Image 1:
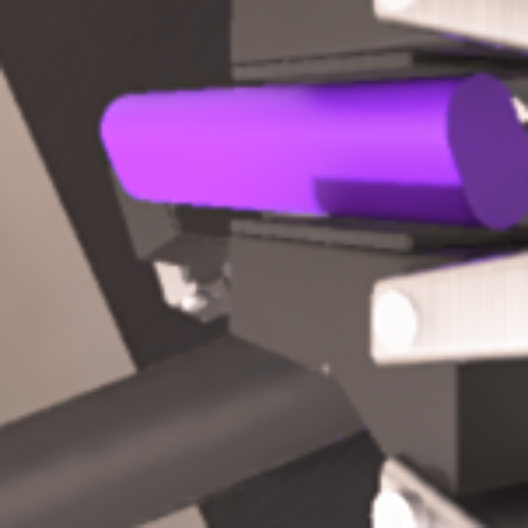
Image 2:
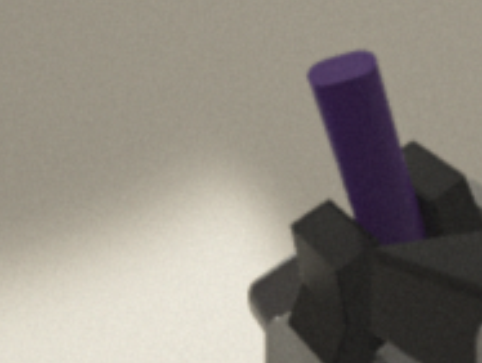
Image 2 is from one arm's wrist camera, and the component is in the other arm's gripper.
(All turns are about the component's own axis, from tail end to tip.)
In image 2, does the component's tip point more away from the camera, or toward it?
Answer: Toward
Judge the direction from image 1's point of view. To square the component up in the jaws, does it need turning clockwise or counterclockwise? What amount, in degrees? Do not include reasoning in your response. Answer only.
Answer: 27° clockwise
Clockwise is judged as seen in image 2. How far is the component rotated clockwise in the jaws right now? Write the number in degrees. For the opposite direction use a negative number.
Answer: +27
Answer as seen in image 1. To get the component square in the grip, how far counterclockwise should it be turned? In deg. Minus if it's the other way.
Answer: -27
